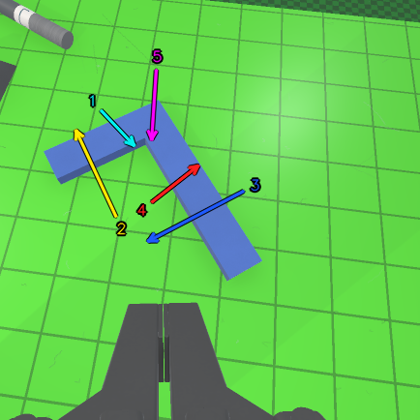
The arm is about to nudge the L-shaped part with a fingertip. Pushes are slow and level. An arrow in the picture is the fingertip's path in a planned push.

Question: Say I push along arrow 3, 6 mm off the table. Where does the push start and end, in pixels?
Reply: From (243, 191) to (148, 240)

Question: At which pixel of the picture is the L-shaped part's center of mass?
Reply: (158, 171)

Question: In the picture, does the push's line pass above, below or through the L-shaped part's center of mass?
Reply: Below it

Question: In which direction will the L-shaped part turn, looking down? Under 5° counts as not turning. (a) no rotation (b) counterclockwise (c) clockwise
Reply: c
